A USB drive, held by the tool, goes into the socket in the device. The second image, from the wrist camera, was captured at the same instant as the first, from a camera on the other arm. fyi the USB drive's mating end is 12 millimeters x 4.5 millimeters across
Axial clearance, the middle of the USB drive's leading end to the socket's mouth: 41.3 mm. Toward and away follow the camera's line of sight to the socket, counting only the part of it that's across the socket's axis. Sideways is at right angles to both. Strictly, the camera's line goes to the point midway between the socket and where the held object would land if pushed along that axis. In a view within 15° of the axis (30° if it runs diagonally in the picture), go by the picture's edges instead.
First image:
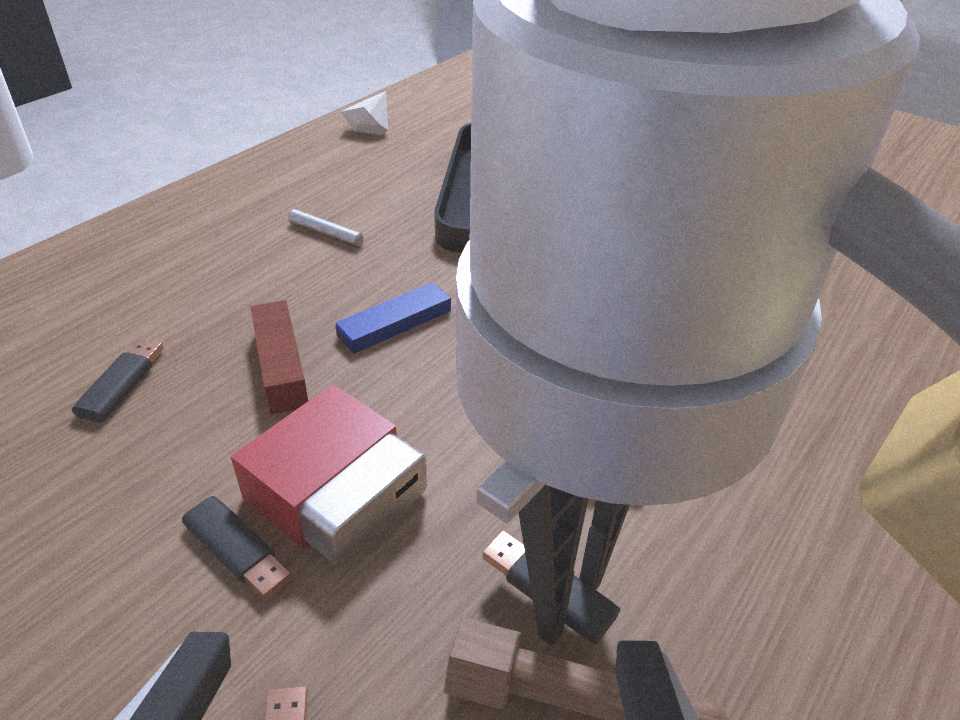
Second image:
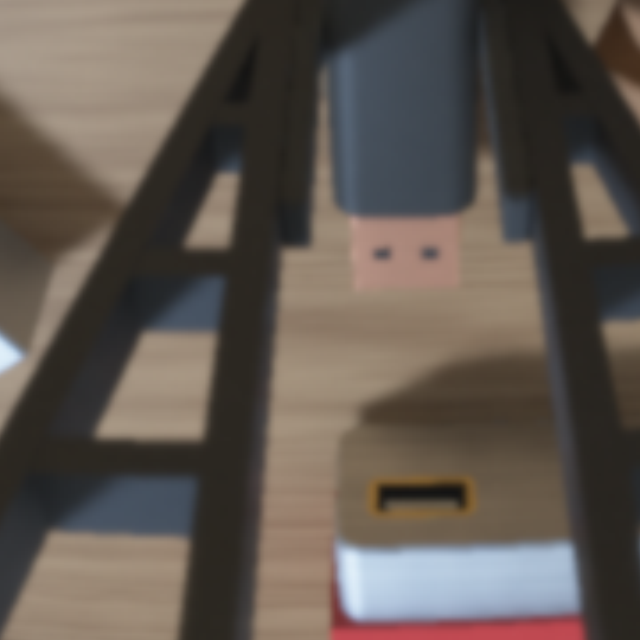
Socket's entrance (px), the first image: [406, 485]
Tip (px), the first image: [492, 544]
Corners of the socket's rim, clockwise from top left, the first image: [395, 491], [417, 472], [417, 480], [395, 499]
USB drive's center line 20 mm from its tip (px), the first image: [537, 575]
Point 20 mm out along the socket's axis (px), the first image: [446, 513]
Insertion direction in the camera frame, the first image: [-0.77, -0.44, 0.45]
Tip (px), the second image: [406, 276]
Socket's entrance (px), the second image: [421, 496]
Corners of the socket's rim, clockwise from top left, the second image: [376, 483], [467, 481], [468, 509], [375, 511]
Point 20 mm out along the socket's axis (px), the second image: [419, 402]
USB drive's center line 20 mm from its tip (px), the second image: [403, 141]
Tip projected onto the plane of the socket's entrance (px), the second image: [412, 492]
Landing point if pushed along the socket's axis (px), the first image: [409, 485]
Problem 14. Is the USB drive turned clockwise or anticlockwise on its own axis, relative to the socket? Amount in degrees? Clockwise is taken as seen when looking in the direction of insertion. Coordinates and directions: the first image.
1° anticlockwise
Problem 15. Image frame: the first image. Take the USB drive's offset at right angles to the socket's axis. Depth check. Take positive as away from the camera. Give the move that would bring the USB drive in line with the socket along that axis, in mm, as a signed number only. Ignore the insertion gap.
-1.4
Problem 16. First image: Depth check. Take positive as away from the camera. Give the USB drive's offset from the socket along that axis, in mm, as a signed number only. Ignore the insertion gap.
+1.4
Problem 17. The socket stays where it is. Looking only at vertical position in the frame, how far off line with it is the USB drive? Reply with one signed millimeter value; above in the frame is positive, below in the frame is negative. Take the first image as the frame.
+0.6 mm
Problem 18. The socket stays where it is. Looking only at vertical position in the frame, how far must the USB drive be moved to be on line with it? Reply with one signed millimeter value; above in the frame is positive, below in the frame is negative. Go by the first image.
-0.6 mm
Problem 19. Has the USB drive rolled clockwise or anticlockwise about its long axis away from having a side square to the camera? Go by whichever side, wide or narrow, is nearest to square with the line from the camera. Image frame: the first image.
Clockwise
